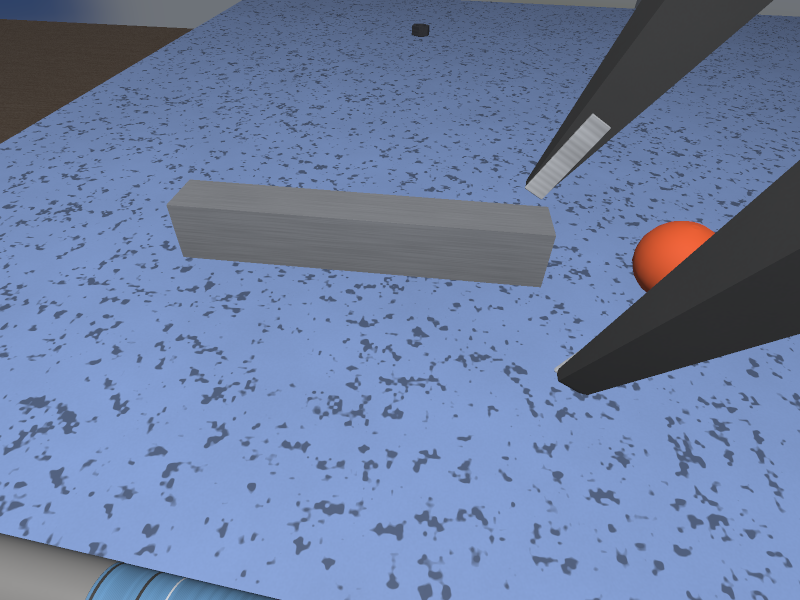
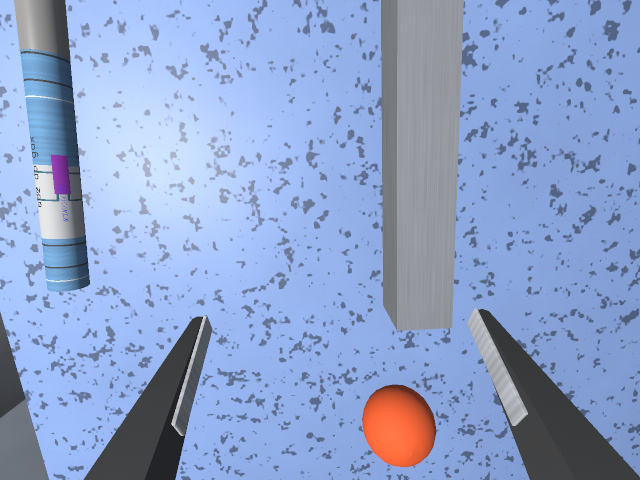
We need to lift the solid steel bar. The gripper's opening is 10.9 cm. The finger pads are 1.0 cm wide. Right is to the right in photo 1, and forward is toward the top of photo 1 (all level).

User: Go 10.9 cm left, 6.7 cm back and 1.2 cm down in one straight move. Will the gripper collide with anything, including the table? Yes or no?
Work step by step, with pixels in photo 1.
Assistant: Path of the gripper's tip: (546, 264) to (208, 432)
Height above the table: 3.0 cm to 1.8 cm
After 1.2 cm, a finger hits the solid steel bar at (523, 205).
Answer: Yes
